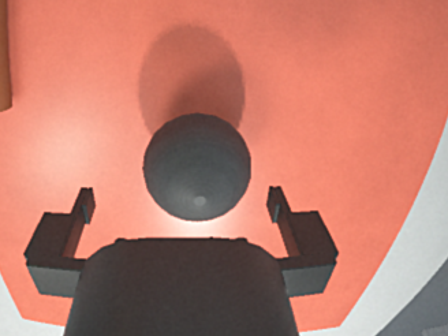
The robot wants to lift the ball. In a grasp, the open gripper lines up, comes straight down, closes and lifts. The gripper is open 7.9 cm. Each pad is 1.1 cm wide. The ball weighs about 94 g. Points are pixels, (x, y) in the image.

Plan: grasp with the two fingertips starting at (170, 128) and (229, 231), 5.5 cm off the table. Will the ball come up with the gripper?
No
